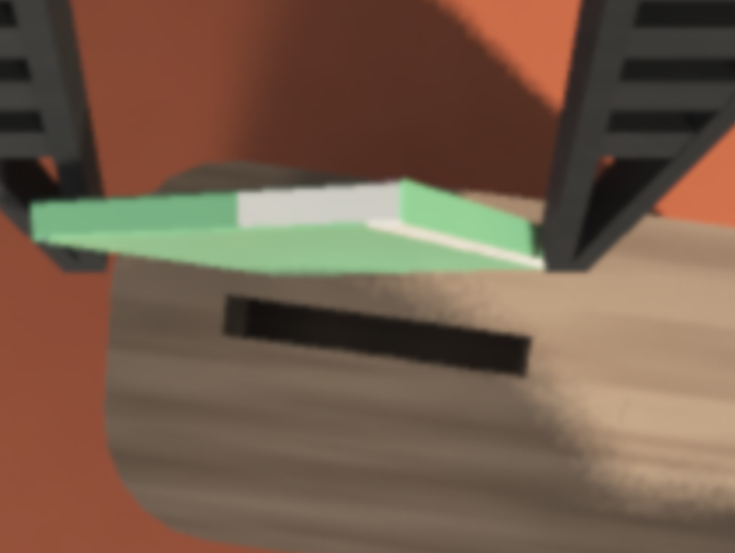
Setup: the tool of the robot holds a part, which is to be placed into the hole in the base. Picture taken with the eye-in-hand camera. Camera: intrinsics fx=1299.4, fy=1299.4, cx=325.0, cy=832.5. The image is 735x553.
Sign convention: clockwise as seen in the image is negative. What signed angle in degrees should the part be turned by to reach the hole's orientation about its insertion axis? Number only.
-7
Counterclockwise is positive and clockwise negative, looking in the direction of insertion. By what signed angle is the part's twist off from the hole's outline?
+7°
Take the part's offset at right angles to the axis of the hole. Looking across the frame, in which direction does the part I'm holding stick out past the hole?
To the right.
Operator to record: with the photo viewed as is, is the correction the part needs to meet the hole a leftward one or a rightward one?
Leftward
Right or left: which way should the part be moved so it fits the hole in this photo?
left
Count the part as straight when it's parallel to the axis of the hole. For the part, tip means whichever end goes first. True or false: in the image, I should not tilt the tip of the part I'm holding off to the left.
False
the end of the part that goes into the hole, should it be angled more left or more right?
left
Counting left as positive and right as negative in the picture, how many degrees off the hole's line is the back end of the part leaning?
21°
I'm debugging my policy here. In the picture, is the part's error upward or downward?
Upward
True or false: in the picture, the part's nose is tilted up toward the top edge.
False
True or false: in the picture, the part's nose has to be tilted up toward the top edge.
True
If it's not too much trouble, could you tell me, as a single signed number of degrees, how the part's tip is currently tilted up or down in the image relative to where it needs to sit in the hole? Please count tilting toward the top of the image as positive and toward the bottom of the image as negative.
-2°
